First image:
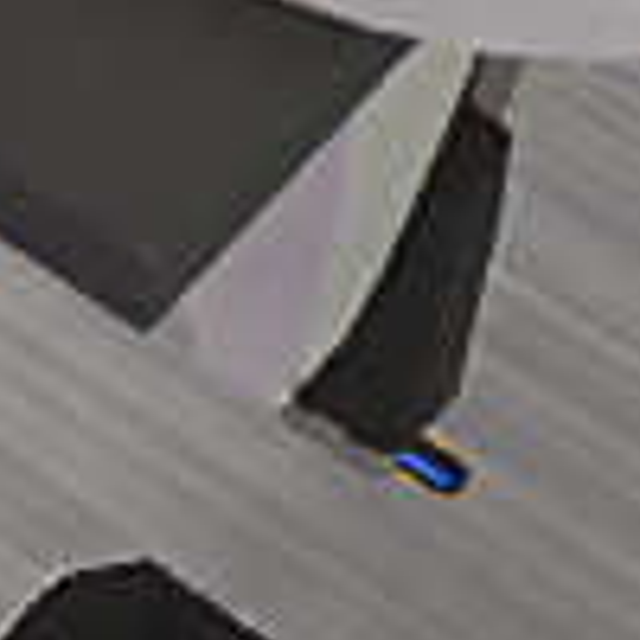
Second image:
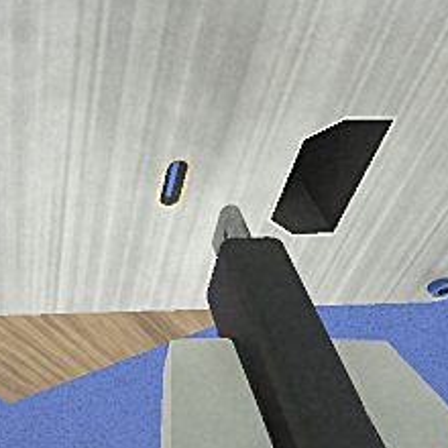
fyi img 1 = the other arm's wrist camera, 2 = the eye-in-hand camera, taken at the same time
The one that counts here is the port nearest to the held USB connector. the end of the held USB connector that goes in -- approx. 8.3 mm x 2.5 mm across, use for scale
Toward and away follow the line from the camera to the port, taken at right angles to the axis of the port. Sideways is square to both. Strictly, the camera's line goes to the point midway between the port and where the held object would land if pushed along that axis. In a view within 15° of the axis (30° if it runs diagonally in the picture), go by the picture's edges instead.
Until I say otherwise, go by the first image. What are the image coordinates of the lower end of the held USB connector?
(335, 440)
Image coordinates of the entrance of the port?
(407, 450)
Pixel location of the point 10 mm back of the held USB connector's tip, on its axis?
(354, 346)
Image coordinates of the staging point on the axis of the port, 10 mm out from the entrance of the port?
(421, 361)
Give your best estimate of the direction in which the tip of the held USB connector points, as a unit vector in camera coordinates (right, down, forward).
[-0.03, 0.54, 0.84]
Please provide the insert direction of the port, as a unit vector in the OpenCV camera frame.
[0.01, 0.52, 0.85]
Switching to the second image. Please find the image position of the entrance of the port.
(173, 183)
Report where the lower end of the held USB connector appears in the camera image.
(224, 225)
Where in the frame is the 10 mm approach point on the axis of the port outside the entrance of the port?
(193, 238)
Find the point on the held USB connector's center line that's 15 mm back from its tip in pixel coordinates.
(264, 325)
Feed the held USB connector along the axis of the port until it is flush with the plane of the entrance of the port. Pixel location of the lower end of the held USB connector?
(210, 192)
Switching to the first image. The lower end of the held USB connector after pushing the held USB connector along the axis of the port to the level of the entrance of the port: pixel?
(327, 494)
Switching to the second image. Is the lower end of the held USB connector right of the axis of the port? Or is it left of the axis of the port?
Right
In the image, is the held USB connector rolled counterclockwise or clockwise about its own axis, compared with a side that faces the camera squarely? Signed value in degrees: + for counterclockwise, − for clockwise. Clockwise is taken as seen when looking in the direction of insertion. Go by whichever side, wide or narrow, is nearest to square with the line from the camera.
-26
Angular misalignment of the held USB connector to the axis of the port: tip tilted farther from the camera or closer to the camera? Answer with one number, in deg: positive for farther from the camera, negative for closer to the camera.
2
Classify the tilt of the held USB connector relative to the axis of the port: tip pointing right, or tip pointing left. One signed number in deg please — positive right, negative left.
1
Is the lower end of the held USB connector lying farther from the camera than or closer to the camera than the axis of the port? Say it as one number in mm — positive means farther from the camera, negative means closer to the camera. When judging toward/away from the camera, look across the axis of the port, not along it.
4.2
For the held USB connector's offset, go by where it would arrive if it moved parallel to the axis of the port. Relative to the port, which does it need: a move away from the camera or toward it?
toward
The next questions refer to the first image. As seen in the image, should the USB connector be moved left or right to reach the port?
Right
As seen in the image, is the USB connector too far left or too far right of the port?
Too far left
